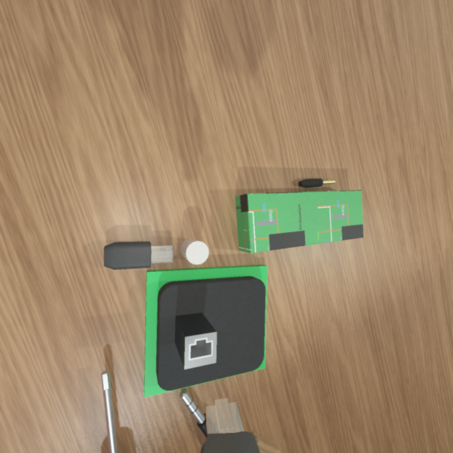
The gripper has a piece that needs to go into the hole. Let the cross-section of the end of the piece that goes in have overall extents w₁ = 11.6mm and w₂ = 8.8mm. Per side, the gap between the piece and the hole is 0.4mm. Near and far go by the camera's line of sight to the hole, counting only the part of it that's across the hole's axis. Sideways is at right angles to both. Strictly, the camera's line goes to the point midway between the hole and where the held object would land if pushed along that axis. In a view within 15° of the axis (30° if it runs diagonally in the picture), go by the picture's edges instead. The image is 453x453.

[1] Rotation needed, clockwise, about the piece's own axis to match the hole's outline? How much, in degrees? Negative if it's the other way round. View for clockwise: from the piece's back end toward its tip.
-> 2
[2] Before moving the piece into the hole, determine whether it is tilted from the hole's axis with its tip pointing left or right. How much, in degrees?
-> 11° right
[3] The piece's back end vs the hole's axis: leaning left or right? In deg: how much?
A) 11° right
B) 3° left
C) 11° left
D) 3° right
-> C
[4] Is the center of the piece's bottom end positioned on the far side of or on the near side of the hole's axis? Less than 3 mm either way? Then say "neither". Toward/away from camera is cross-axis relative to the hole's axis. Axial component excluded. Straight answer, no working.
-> neither
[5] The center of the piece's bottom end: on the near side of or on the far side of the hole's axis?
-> Near side
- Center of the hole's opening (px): [201, 350]
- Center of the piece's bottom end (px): [221, 411]
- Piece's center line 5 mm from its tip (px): [223, 423]
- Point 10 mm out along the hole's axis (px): [206, 359]
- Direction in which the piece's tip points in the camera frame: [-0.18, -0.05, 0.98]
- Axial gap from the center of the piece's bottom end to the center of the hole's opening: 45.2 mm
